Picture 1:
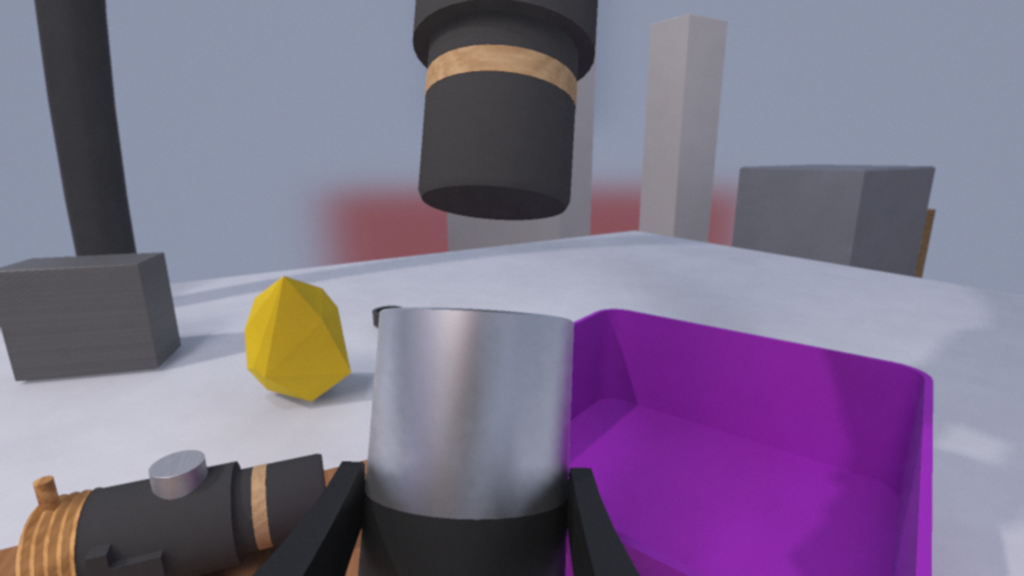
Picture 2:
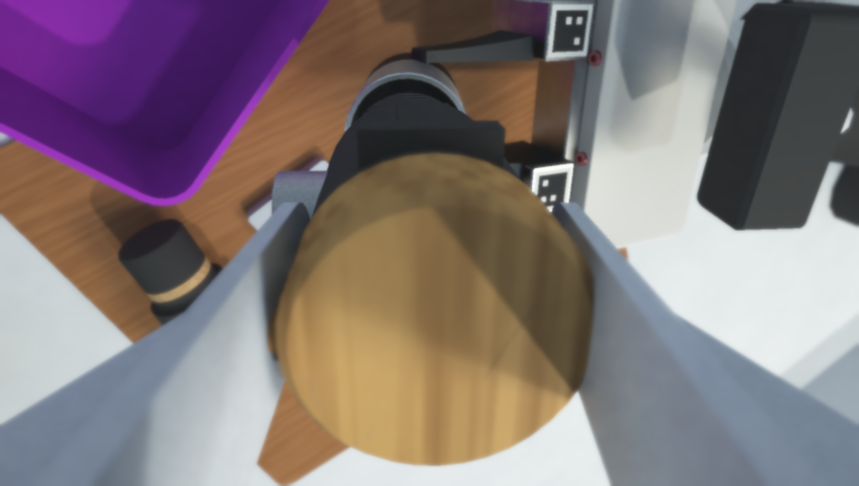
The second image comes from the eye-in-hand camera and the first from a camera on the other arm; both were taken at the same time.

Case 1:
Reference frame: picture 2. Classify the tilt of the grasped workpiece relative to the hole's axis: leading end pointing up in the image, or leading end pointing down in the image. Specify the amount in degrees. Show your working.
Leading end at (408, 151)
50 mm back along its center line: (422, 231)
If it were straight, that would be at (403, 235)
The difference has a component of 3.3 px up in the image
At about 5.86 px/mm, that's 3.3 / 5.86 = 0.6 mm
Its tail end leans asin(0.6 / 50) = 1° that way, so its leading end points down in the image
Answer: down, 1 deg
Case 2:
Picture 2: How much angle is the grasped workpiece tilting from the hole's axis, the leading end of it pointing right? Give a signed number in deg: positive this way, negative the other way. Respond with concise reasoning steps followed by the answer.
Leading end at (408, 151)
50 mm back along its center line: (422, 231)
If it were straight, that would be at (403, 235)
The difference has a component of 19.2 px right
At about 6.39 px/mm, that's 19.2 / 6.39 = 3.0 mm
Its tail end leans asin(3.0 / 50) = 3° that way, so its leading end points left
Answer: -3
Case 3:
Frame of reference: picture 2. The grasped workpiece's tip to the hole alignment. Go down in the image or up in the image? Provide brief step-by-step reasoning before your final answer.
Leading end at (408, 151), hole at (407, 137)
Gap along the axis ≈ 20.5 mm
Pushed straight in, it lands at (410, 131)
Its miss has a component of 6.5 px up in the image
Scale that way ≈ 3.65 px/mm
Offset = 6.5 / 3.65 = 1.8 mm
Answer: down
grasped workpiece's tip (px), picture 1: (494, 205)
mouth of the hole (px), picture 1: (477, 317)
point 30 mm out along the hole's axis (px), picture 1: (487, 156)
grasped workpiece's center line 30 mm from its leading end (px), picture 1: (504, 47)
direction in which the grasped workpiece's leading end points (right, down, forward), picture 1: [-0.06, 1.00, -0.07]
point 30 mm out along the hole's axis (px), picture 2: (405, 170)
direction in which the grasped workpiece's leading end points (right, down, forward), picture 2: [-0.08, -0.40, 0.91]
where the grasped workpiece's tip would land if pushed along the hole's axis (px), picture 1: (487, 317)
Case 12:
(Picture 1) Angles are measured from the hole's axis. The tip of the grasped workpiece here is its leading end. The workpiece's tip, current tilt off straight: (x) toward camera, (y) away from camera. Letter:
y
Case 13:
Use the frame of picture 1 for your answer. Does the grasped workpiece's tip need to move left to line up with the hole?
yes
